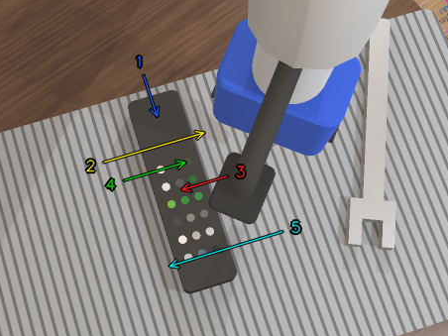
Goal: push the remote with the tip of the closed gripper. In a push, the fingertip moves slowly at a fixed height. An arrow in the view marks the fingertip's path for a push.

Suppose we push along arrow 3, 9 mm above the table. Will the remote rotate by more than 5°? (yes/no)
no
